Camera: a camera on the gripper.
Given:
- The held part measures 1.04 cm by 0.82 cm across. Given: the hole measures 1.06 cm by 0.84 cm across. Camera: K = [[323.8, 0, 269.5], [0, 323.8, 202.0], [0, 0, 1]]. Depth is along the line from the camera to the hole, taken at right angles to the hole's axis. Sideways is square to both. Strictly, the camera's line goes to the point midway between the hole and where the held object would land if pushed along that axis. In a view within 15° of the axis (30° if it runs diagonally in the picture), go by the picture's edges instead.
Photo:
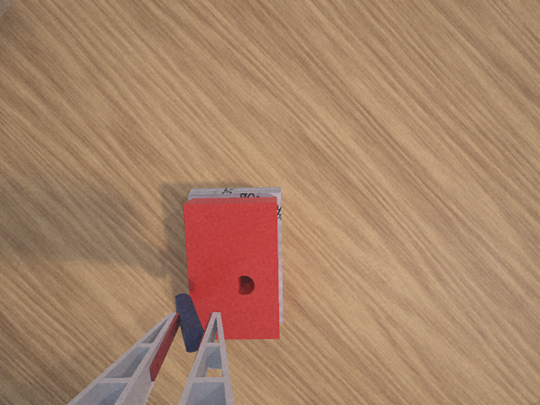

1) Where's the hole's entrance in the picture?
(244, 285)
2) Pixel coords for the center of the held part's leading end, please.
(181, 303)
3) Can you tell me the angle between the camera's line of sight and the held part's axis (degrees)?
25.9°
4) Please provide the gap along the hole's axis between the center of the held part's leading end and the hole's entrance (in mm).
5.4 mm
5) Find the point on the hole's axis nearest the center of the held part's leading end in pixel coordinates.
(243, 290)
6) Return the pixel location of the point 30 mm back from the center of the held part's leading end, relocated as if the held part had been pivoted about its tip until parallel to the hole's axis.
(161, 337)
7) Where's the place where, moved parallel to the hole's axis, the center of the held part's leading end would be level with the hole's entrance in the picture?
(184, 298)
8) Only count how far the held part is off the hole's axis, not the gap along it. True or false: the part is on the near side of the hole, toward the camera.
False
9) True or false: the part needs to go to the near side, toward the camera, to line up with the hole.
True
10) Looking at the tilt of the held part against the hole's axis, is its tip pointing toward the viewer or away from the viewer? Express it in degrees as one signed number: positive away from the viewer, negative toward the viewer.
10.3
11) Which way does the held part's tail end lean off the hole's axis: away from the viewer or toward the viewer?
Toward
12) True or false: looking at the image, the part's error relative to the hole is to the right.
False
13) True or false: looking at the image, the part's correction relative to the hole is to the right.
True
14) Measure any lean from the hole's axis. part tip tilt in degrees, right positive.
-21.0
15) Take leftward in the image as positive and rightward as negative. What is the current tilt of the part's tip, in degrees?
21.0°
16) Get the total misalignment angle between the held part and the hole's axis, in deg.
23.3°
